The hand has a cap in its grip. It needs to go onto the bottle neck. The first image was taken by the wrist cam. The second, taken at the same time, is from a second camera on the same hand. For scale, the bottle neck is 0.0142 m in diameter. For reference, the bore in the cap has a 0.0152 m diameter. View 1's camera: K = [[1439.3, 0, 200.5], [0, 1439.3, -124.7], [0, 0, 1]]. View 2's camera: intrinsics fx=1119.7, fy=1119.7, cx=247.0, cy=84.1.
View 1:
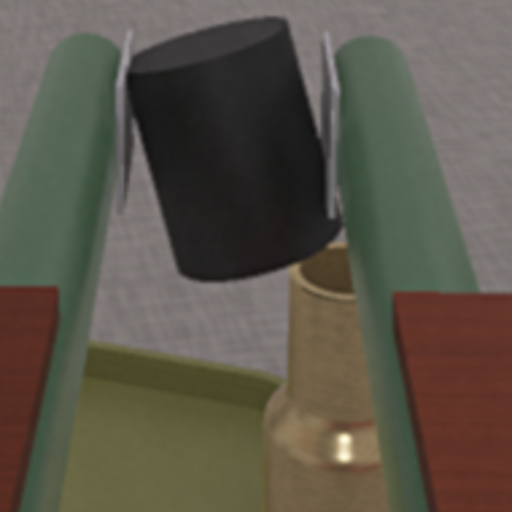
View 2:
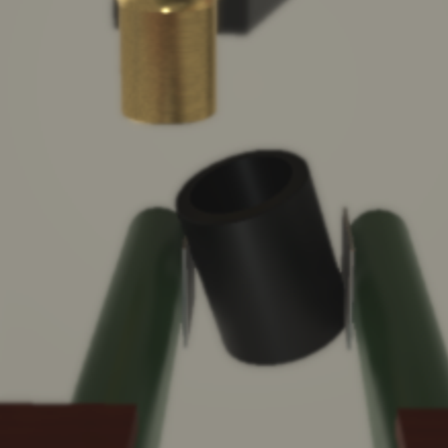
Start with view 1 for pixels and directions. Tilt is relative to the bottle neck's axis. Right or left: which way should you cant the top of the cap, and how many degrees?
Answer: Right, 16.3 degrees
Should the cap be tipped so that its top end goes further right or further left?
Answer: right
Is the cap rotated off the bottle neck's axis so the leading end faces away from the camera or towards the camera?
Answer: towards
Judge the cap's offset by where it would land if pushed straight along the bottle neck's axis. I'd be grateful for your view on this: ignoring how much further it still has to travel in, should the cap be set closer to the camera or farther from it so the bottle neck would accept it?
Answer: farther
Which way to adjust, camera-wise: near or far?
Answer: Far.
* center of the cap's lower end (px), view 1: (260, 246)
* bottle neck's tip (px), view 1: (346, 270)
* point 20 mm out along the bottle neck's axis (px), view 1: (351, 118)
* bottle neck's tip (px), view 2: (169, 112)
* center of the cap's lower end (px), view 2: (240, 183)
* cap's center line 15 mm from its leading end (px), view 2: (268, 270)
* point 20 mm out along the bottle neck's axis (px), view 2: (171, 238)
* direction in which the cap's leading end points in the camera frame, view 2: [-0.27, -0.88, -0.39]
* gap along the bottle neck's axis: 8 mm
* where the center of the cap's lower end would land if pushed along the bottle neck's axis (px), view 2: (241, 130)
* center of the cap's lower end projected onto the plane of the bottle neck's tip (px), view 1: (259, 308)
